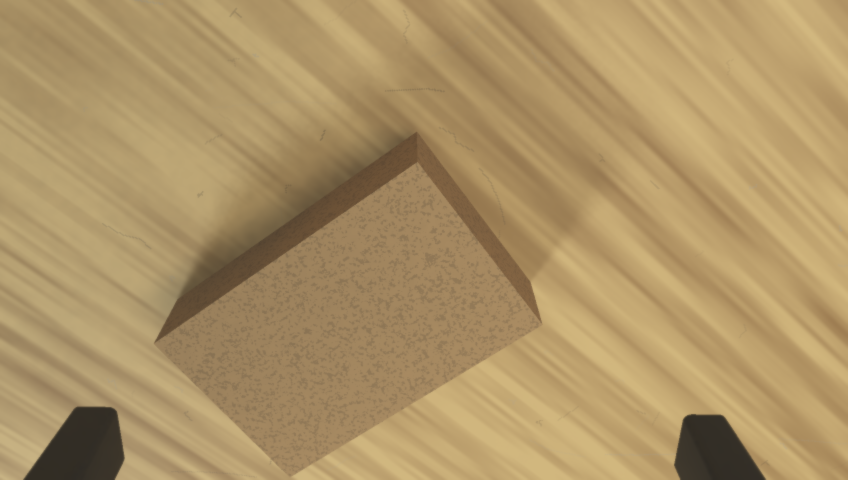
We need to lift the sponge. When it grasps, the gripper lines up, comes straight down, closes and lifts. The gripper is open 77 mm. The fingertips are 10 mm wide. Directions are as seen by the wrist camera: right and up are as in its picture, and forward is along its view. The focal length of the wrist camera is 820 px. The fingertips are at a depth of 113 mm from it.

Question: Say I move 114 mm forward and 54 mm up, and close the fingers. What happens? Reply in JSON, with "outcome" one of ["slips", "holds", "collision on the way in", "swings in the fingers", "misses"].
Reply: {"outcome": "slips"}

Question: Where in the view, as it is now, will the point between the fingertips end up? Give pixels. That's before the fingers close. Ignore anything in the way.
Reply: (411, 143)

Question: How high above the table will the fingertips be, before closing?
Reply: 8 mm

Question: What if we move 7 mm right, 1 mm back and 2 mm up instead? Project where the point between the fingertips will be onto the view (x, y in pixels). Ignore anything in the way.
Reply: (449, 429)

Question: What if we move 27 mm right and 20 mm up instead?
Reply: (595, 296)

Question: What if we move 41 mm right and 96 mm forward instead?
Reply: (574, 348)

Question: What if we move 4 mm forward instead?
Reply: (402, 432)

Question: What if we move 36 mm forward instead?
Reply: (407, 391)

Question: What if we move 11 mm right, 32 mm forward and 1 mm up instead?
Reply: (470, 390)

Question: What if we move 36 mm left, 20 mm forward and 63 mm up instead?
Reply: (183, 21)
